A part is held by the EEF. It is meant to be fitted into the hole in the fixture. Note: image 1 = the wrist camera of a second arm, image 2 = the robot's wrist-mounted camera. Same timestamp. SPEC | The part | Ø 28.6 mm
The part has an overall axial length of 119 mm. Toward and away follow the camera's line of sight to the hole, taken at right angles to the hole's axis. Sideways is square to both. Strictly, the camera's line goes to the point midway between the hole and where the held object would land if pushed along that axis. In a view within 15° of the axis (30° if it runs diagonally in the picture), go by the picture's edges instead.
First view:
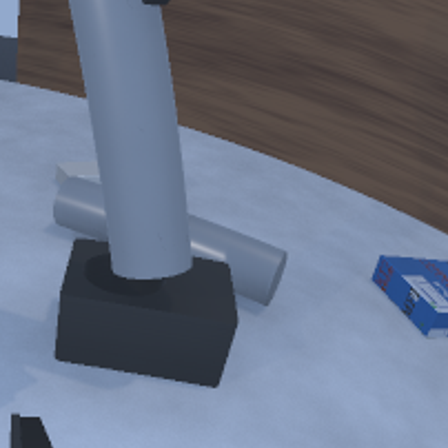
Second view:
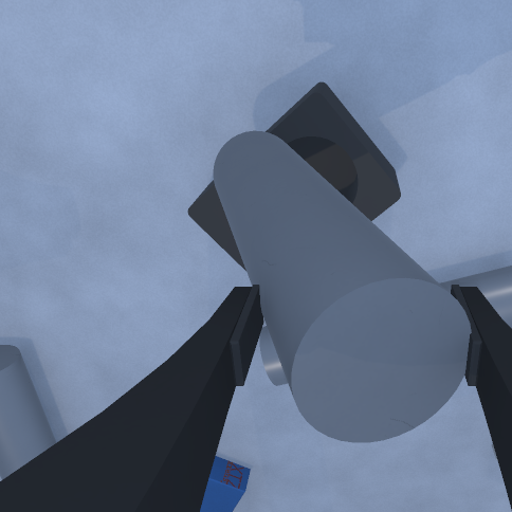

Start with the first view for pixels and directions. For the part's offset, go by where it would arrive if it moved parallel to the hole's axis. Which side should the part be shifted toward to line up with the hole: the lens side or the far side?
the far side
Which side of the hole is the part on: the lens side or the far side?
the lens side
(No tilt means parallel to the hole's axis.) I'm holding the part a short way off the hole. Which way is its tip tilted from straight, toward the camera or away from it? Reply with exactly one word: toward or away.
toward
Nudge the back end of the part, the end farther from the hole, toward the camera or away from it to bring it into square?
Toward the camera
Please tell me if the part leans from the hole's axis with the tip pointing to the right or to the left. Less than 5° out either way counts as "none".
Right
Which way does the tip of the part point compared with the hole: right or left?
Right
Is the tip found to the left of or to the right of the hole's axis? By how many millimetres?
Right, 9.9 mm
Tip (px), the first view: (152, 266)
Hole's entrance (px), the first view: (124, 273)
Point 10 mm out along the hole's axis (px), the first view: (127, 251)
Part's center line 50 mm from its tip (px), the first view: (134, 126)
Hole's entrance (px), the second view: (313, 182)
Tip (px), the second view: (257, 175)
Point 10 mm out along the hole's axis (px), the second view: (311, 190)
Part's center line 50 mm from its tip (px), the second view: (288, 222)
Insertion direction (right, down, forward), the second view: [0.00, -0.49, 0.87]
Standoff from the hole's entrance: 14.1 mm
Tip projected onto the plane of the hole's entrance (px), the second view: (263, 164)
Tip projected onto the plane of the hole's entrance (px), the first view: (146, 298)
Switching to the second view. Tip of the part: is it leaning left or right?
Left.
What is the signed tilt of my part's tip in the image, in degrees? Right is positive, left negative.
-16°
